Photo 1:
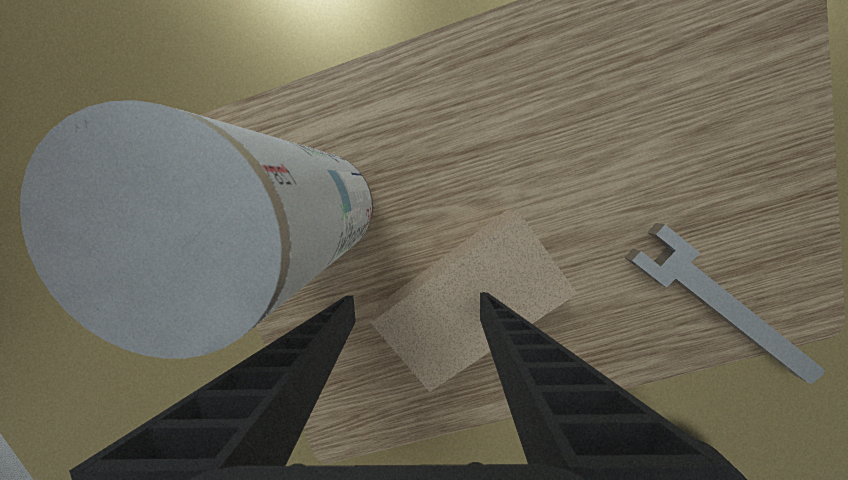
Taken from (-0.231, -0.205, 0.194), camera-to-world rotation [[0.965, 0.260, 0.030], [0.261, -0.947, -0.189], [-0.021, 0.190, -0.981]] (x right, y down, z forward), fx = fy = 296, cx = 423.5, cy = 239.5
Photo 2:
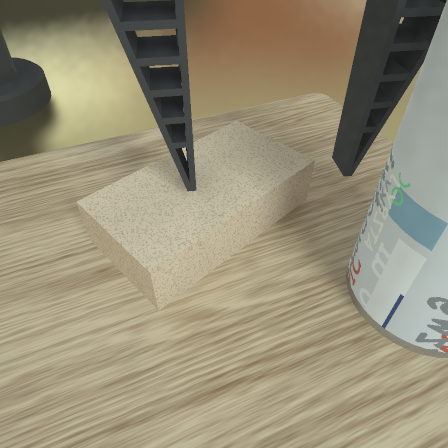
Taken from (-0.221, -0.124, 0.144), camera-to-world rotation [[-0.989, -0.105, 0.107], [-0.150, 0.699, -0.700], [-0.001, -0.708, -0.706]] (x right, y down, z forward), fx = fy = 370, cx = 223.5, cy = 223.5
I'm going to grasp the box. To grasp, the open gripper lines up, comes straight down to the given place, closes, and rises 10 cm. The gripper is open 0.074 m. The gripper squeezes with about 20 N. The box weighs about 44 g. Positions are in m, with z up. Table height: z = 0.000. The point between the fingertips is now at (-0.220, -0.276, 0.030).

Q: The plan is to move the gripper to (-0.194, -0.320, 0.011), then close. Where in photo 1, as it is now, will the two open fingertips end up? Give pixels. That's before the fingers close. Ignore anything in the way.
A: (383, 364) and (492, 362)

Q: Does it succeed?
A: No
